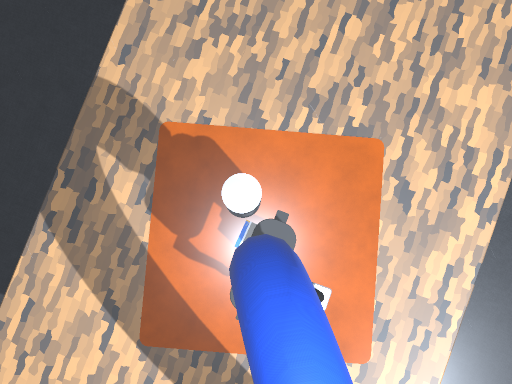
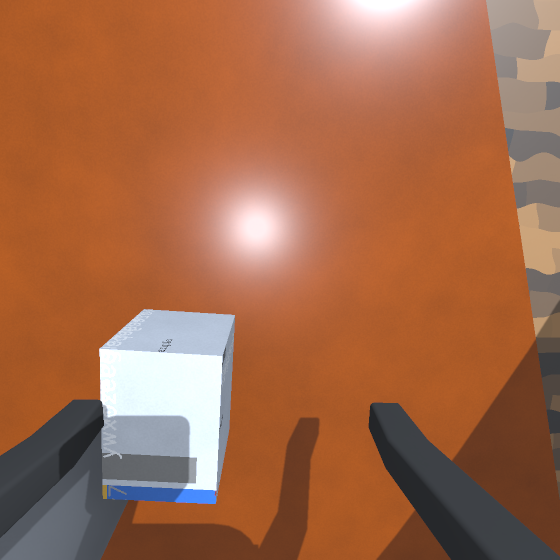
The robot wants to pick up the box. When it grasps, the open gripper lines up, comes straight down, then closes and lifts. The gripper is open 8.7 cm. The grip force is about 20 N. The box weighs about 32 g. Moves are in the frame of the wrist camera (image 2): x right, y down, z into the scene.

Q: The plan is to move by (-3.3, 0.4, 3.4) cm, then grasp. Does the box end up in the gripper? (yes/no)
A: yes

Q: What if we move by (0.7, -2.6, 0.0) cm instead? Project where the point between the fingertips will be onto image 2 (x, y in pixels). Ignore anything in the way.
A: (260, 336)

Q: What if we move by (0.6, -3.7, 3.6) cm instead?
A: (260, 296)
